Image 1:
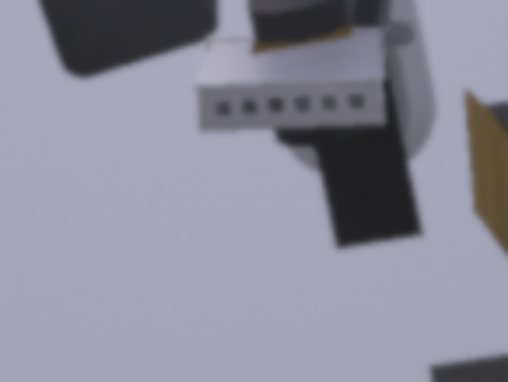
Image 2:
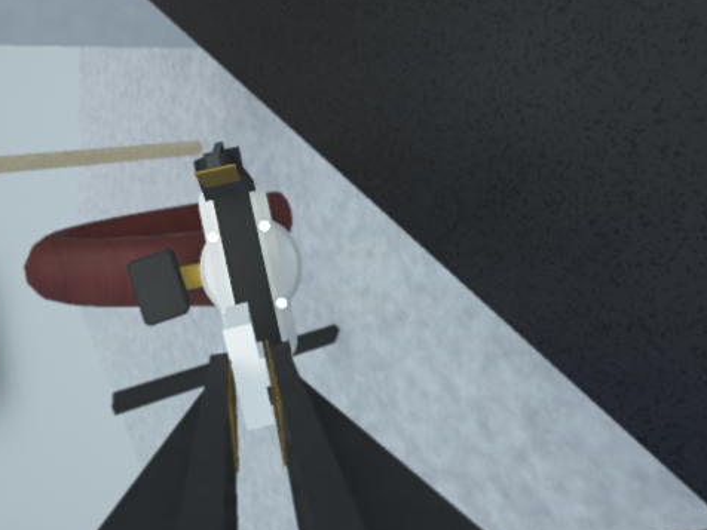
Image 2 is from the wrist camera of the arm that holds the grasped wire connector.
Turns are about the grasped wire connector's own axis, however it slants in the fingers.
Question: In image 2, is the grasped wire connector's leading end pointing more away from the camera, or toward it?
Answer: Away
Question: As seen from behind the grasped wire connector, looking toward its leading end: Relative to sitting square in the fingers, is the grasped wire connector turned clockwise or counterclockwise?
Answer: Counterclockwise
